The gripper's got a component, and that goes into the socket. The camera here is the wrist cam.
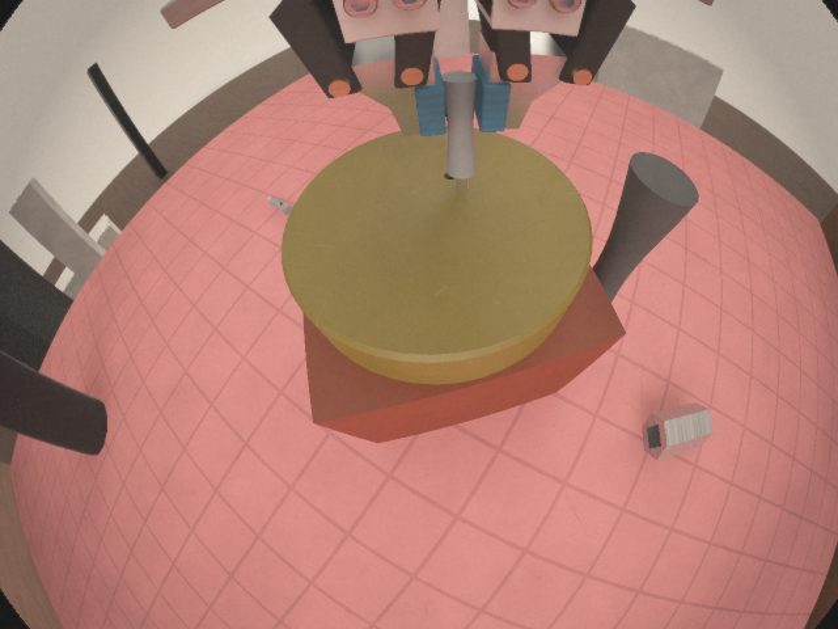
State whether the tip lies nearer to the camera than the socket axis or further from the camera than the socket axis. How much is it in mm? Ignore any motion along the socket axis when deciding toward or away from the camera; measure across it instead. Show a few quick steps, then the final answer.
Tip at (461, 188), socket at (450, 175)
Gap along the axis ≈ 1.8 mm
Pushed straight in, it lands at (461, 192)
Its miss has a component of 16.6 px nearer to the camera
Scale that way ≈ 1.88 px/mm
Offset = 16.6 / 1.88 = 8.8 mm
So: 8.8 mm nearer

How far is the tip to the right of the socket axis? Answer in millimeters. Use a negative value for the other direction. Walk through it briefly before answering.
Tip at (461, 188), socket at (450, 175)
Gap along the axis ≈ 1.8 mm
Pushed straight in, it lands at (461, 192)
Its miss has a component of 10.8 px to the right
Scale that way ≈ 3.02 px/mm
Offset = 10.8 / 3.02 = 3.6 mm
So: 3.6

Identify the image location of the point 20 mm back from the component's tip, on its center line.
(460, 134)

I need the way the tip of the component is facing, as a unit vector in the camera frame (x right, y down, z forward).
[0.10, 0.46, 0.88]

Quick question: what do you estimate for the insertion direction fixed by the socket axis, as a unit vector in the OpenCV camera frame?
[0.10, 0.46, 0.88]

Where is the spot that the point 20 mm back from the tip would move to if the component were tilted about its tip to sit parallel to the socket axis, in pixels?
(460, 134)
